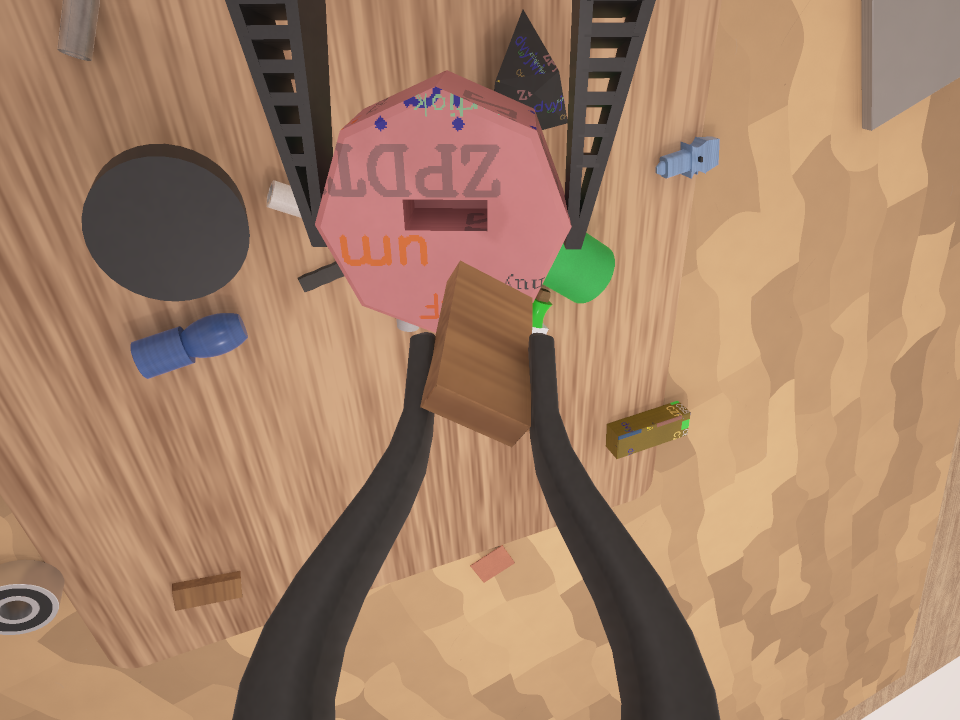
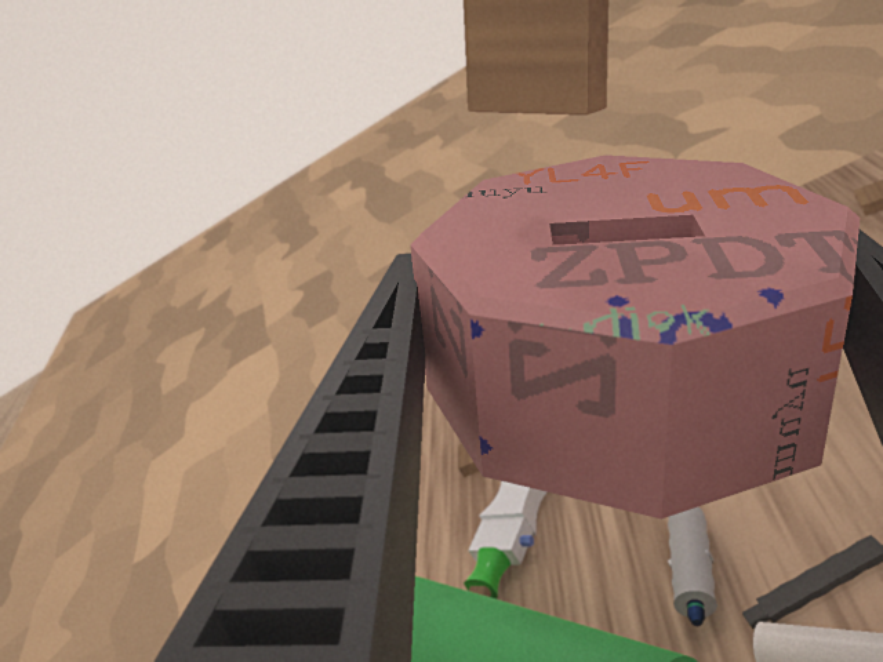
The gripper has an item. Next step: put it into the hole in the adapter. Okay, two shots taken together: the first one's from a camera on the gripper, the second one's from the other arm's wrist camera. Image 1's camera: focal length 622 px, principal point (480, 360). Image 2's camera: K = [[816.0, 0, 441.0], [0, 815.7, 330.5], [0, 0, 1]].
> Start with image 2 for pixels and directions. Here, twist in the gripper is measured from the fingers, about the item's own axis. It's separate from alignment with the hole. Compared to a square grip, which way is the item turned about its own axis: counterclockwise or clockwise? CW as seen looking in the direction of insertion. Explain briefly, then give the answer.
Across its tip, its midline runs from (479, 108) to (597, 112)
Square in the fingers, that would run from (469, 113) to (602, 107)
So it's rolled about 29° clockwise
So: Clockwise

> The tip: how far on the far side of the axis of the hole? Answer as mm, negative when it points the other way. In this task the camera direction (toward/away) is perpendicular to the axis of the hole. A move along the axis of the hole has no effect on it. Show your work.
Image 2: tip at (535, 110), hole at (624, 229)
Image 1: tip at (489, 289), hole at (445, 215)
Let g be the gap along the axis, d the offset away from image 2's camera, and s the offset to the right in image 2
s ≈ -12.1 mm
In image 2 it looks 16.8 mm out along the axis: 0.92 g + 0.39 d + 0.02 s = 16.8
In image 1 it looks 12.6 mm out along the axis: 0.35 g + 0.91 d + 0.21 s = 12.6
Solving: g = 13.7 mm, d = 11.4 mm
So: 11.4

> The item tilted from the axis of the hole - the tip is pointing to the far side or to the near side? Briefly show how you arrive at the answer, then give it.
Tip at (535, 110)
10 mm back along its center line: (534, 35)
If it were straight, that would be at (533, 37)
The difference has a component of 1.8 px to the far side
At about 1.44 px/mm, that's 1.8 / 1.44 = 1.2 mm
Its rear end leans asin(1.2 / 10) = 7° that way, so its tip points to the near side
So: Near side

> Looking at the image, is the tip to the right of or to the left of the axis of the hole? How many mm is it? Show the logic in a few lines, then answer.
Tip at (535, 110), hole at (624, 229)
Gap along the axis ≈ 13.8 mm
Pushed straight in, it lands at (538, 201)
Its miss has a component of 85.6 px left
Scale that way ≈ 7.08 px/mm
Offset = 85.6 / 7.08 = 12.1 mm
So: Left, 12.1 mm

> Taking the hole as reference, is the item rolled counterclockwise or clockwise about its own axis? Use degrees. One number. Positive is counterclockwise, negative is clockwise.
-30

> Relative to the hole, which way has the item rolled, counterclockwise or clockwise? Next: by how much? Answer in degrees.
Clockwise, 30°
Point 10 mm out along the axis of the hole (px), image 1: (441, 230)
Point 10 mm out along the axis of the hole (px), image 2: (626, 158)
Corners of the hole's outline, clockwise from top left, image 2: (549, 223), (693, 214), (705, 236), (552, 245)
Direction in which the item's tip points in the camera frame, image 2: [0.06, 0.92, 0.38]
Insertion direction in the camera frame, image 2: [0.09, 0.87, 0.49]
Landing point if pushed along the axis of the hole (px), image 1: (492, 264)

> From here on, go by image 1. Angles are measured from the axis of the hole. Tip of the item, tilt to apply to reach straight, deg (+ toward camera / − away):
-7°

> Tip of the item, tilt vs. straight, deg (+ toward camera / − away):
7°
